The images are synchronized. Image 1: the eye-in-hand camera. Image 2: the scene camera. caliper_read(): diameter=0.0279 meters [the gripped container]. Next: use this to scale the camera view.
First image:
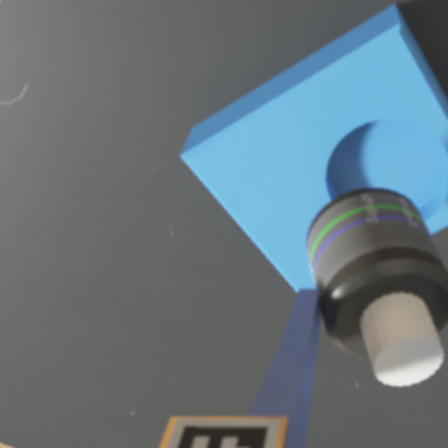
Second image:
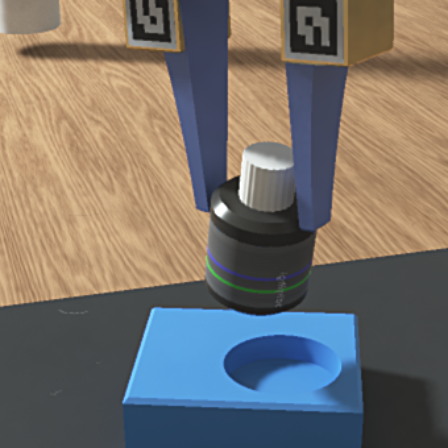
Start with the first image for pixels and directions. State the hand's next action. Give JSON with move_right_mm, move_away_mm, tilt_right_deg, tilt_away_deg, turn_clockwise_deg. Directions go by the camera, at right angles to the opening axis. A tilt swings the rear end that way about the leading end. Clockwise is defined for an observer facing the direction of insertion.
{"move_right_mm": 7.5, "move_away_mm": -1.9, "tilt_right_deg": -9, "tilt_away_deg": -7, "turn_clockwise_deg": 0}
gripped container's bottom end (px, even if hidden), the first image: (364, 232)
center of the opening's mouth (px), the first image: (389, 178)
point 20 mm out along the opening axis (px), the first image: (394, 217)
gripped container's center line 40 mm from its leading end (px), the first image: (407, 357)
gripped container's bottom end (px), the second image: (255, 288)
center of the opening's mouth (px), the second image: (282, 363)
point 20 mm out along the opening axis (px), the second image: (283, 299)
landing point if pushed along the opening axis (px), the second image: (255, 359)
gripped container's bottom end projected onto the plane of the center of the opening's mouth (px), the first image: (361, 188)
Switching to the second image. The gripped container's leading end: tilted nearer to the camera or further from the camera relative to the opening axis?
further
